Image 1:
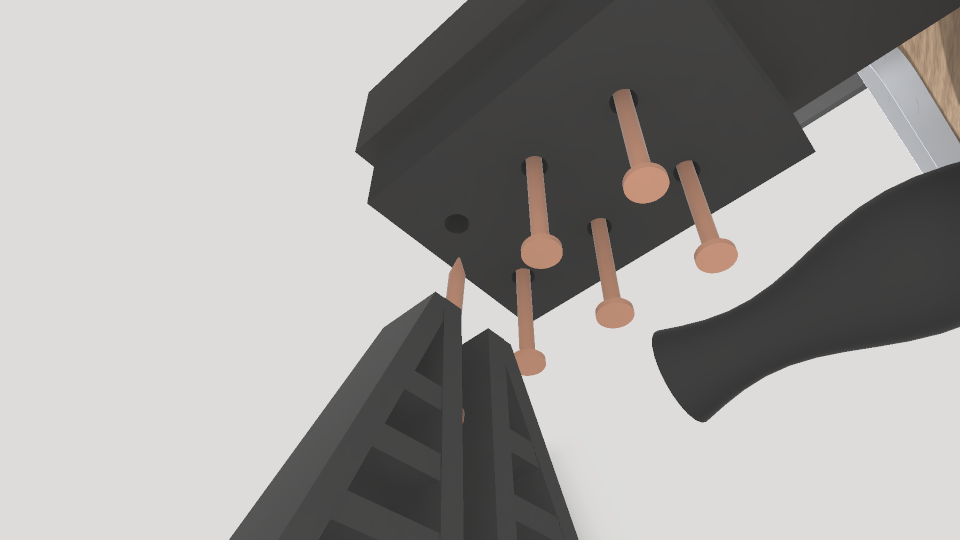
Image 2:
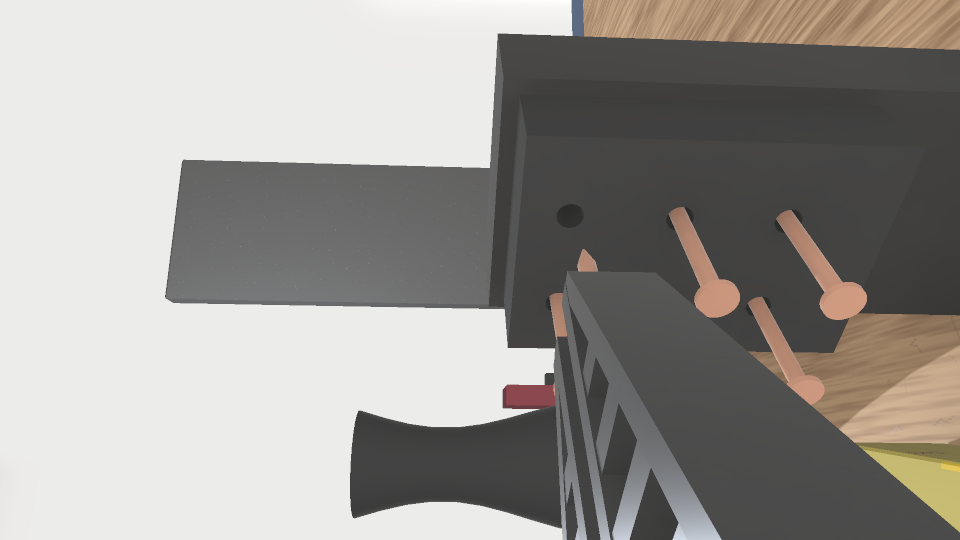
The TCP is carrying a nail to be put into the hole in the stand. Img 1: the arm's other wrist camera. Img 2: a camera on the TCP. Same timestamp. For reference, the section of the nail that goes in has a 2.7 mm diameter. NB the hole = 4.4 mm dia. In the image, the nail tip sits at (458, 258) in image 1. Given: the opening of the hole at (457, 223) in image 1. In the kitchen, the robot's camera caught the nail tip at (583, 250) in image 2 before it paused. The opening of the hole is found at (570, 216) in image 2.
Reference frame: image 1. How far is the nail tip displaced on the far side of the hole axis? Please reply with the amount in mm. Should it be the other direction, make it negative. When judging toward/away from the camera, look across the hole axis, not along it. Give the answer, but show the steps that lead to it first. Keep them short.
Image 1: leading end at (458, 258), hole at (457, 223)
Image 2: leading end at (583, 250), hole at (570, 216)
Let g be the gap along the axis, d the offset away from image 1's camera, and s the offset to the right in image 1
s ≈ 0.6 mm
In image 1 it looks 5.6 mm out along the axis: 0.64 g + 0.76 d = 5.6
In image 2 it looks 0.8 mm across the axis (right is positive): -0.9 d + 0.44 s = 0.8
Solving: g = 9.5 mm, d = -0.6 mm
=> -0.6
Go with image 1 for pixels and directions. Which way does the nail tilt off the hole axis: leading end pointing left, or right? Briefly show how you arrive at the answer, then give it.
Leading end at (458, 258)
10 mm back along its center line: (454, 301)
If it were straight, that would be at (457, 302)
The difference has a component of 3.1 px left
At about 6.49 px/mm, that's 3.1 / 6.49 = 0.5 mm
Its rear end leans asin(0.5 / 10) = 3° that way, so its leading end points right
=> right
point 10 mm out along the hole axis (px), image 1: (455, 263)
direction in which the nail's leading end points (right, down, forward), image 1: [0.05, -0.69, 0.73]
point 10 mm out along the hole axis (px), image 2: (578, 252)
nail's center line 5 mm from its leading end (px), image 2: (587, 269)
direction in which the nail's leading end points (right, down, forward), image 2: [0.00, -0.56, 0.83]
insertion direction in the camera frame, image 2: [-0.02, -0.59, 0.80]
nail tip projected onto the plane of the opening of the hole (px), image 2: (575, 216)
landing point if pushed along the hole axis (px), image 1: (460, 221)
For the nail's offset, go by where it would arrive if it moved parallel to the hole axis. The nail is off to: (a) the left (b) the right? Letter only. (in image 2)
b
